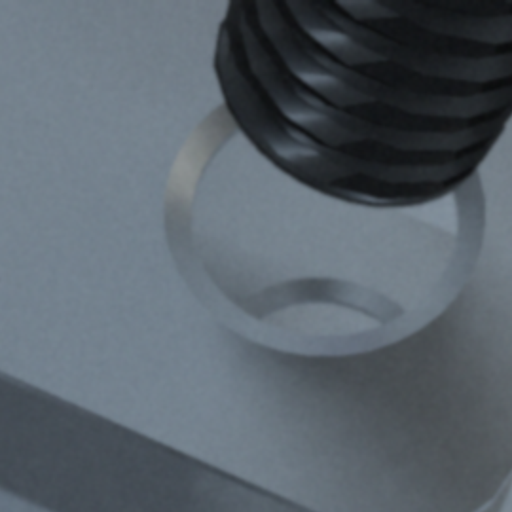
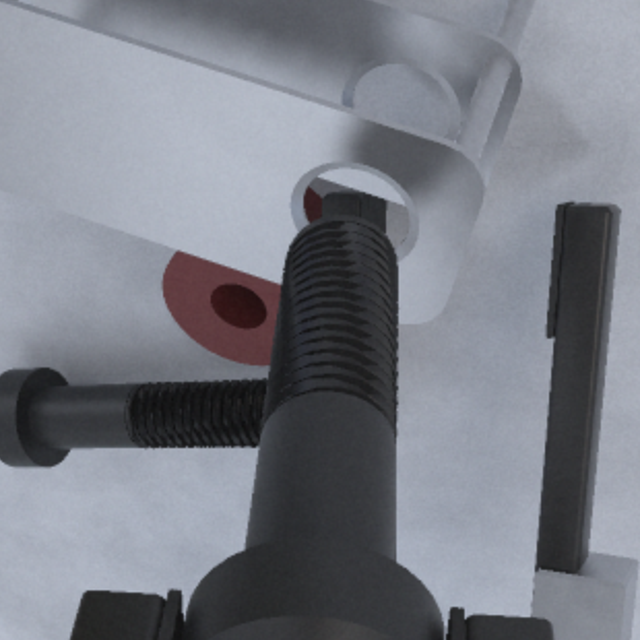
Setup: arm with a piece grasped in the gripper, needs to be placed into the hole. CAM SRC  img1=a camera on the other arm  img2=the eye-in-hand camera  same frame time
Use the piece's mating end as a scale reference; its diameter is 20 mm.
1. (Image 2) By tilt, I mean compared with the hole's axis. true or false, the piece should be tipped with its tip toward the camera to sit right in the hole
true
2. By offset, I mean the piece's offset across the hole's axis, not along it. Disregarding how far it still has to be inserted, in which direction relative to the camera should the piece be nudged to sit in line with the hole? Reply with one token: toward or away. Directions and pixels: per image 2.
away
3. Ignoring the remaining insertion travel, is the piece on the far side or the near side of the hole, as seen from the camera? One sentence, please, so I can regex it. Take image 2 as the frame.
It is on the near side.
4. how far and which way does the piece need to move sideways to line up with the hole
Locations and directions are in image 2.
1.1 mm left
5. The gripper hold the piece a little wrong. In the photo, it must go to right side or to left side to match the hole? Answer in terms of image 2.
Left side
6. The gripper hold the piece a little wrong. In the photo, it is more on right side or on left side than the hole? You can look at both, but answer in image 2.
Right side
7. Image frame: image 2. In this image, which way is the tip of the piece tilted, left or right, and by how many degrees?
Left, 9 degrees
